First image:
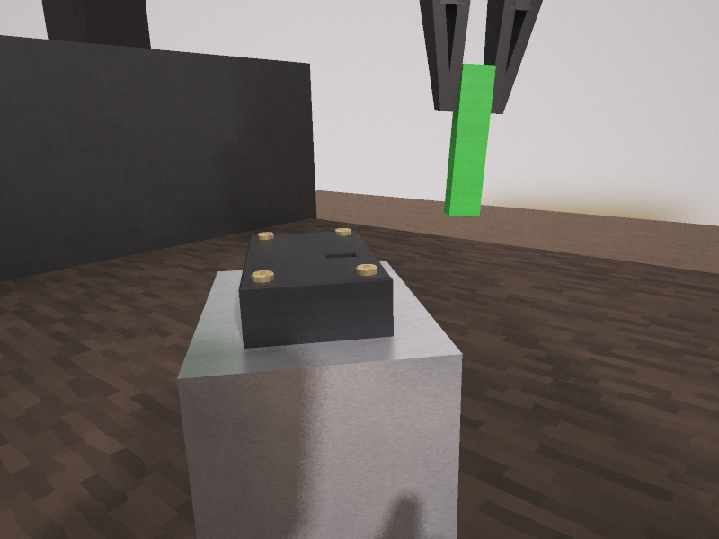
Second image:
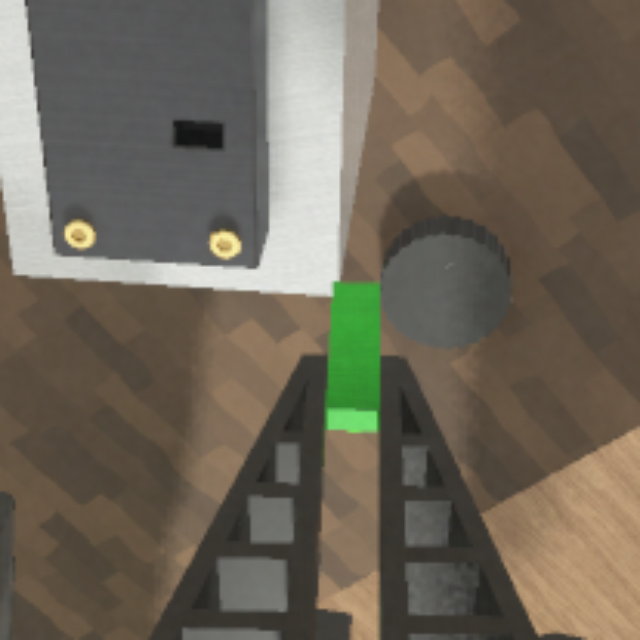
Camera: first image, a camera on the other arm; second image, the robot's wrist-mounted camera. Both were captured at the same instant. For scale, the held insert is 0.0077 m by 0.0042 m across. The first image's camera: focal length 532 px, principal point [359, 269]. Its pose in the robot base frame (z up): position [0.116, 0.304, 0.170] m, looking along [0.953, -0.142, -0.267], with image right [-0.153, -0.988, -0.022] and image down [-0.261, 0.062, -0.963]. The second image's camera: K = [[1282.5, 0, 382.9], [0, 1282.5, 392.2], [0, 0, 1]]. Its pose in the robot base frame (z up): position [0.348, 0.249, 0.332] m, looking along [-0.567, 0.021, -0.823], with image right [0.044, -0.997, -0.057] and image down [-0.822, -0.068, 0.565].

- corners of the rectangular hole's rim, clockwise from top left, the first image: [325, 254], [353, 252], [356, 256], [327, 258]
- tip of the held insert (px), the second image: [355, 292]
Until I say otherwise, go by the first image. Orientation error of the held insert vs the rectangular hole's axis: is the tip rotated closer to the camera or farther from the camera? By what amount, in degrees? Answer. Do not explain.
0.9° farther
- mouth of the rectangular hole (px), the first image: [340, 255]
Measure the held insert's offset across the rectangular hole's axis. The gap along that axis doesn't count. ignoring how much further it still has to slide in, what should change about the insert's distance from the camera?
make it farther
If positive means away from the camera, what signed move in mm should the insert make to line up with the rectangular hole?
+13.6 mm
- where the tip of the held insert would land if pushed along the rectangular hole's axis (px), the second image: [361, 253]
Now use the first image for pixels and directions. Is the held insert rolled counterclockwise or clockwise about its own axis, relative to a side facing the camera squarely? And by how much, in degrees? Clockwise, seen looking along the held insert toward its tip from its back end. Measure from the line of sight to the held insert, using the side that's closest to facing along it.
20.7° counterclockwise
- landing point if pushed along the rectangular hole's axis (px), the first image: [459, 267]
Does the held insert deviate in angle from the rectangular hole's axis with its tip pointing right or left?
left
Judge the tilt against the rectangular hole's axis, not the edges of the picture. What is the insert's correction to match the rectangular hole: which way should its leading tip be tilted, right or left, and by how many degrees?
Right, 3.8 degrees
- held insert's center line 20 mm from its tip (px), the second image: [354, 361]
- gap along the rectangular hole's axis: 13.4 mm
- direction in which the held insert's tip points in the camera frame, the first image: [-0.04, 0.96, 0.29]
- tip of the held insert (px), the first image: [461, 215]
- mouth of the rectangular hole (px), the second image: [198, 135]
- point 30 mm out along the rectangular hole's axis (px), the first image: [337, 146]
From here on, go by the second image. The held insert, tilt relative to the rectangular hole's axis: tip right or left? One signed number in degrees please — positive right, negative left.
-3.8
